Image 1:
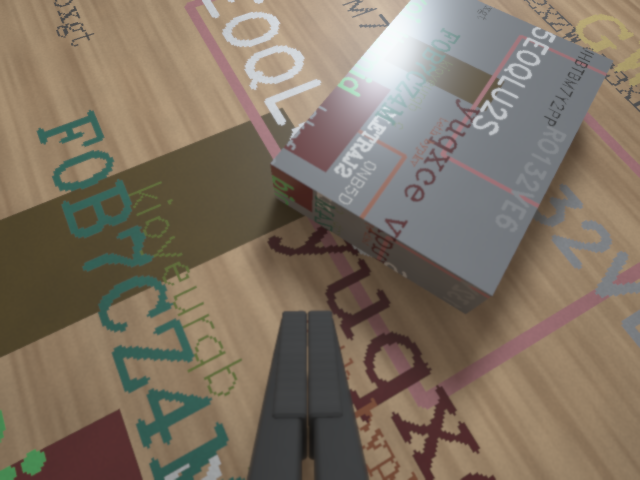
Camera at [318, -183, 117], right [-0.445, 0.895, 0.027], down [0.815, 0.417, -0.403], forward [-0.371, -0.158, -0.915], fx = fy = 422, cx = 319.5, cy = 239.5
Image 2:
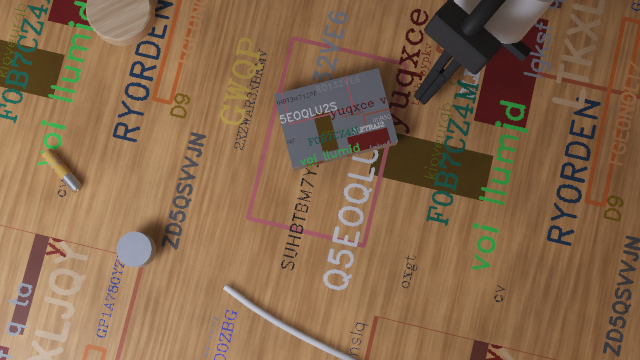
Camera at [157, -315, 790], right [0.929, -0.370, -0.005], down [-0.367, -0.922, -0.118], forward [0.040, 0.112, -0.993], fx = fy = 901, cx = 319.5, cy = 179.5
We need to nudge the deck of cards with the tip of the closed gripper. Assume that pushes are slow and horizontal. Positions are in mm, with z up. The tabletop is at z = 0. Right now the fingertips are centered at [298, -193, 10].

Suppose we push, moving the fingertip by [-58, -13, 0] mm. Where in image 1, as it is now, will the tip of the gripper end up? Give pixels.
[355, 144]

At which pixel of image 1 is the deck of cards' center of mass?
[445, 128]

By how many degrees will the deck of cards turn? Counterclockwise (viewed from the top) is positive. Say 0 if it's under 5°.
-17

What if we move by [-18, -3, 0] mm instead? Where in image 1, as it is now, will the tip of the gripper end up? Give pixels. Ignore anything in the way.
[325, 265]

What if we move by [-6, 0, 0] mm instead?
[318, 307]

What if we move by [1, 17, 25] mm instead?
[385, 345]
